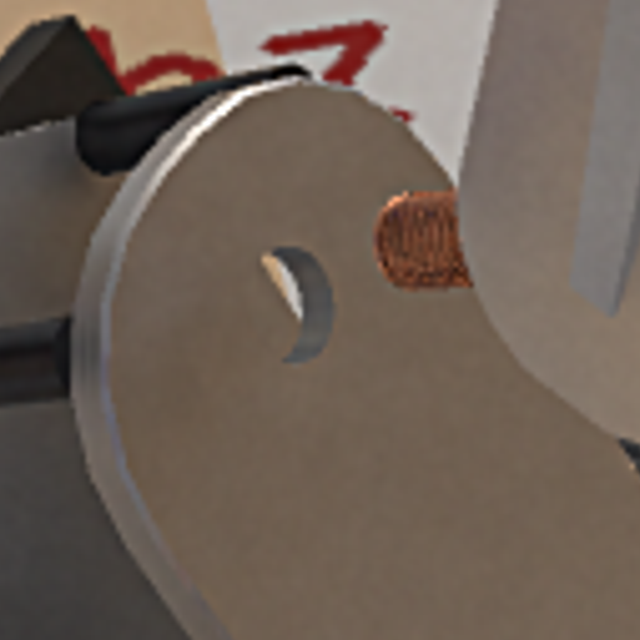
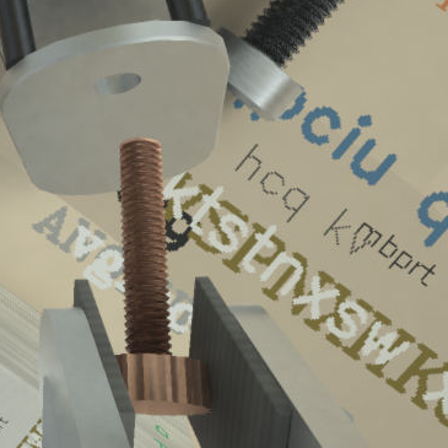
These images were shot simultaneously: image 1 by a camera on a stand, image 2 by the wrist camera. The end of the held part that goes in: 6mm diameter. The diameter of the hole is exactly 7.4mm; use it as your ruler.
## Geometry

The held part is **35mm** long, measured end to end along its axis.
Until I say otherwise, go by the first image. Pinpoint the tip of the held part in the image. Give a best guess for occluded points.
(409, 242)
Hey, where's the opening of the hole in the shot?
(292, 304)
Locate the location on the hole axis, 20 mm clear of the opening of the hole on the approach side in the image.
(529, 269)
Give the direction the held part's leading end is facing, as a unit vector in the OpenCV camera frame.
[-0.63, 0.09, 0.77]
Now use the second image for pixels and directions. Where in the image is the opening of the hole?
(116, 84)
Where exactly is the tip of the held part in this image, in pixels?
(140, 145)
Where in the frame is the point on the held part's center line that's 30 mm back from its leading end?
(149, 365)
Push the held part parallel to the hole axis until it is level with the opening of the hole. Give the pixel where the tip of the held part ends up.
(122, 75)
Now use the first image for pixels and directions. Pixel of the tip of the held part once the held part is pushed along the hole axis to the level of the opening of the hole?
(279, 262)
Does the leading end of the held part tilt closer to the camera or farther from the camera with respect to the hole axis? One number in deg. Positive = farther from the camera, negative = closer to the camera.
11
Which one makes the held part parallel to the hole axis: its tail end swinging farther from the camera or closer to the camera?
Farther
